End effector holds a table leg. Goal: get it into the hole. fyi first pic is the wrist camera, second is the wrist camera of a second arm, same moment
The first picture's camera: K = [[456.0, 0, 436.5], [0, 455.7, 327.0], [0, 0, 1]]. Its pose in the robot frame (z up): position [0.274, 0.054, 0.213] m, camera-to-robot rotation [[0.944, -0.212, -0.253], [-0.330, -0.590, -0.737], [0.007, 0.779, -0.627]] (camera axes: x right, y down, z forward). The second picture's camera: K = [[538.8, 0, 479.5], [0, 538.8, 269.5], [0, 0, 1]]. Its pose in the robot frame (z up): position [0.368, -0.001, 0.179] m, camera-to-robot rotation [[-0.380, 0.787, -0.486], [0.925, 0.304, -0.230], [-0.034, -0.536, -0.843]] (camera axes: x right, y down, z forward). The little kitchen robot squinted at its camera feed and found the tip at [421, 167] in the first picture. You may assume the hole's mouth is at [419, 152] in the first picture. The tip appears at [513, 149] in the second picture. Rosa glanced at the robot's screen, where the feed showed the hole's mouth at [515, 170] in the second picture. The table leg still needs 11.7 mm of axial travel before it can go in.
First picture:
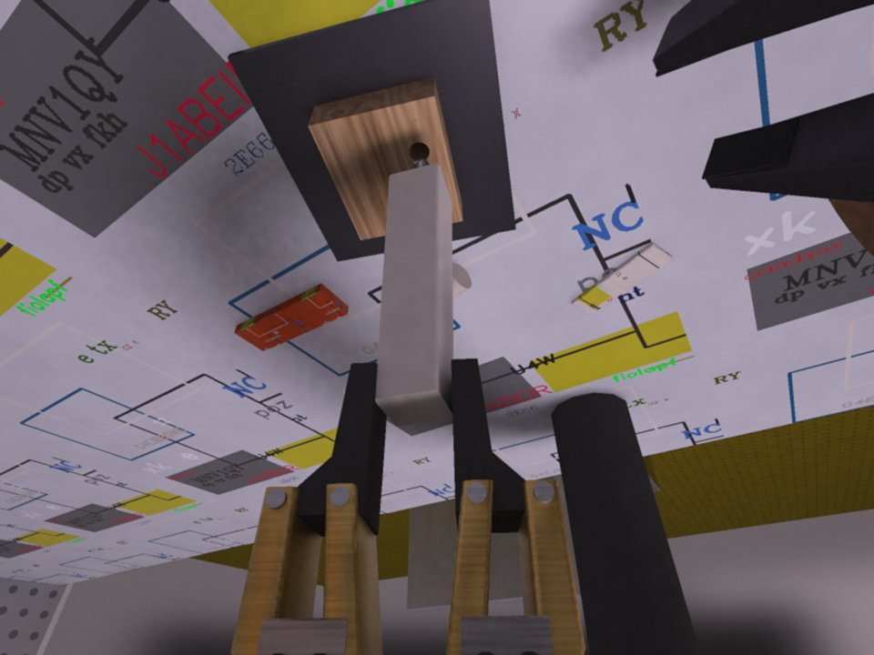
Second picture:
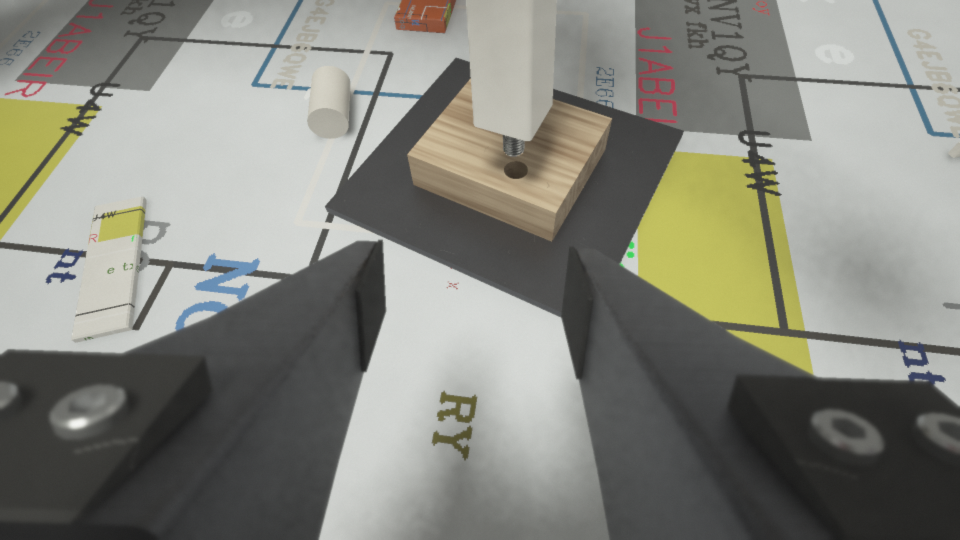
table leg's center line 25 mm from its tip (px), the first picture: [421, 203]
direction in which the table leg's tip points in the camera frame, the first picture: [0.00, -0.80, 0.60]
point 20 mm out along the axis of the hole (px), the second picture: [517, 131]
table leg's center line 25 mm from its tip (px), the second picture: [513, 93]
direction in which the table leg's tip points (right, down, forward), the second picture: [0.06, 0.56, 0.83]
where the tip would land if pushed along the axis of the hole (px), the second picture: [513, 171]
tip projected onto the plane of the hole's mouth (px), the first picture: [422, 152]
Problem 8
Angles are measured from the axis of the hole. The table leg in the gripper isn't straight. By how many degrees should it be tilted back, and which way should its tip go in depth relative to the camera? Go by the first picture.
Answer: 2°, tip away from the camera
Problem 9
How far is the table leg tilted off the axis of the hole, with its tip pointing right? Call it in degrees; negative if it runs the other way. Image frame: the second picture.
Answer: 1
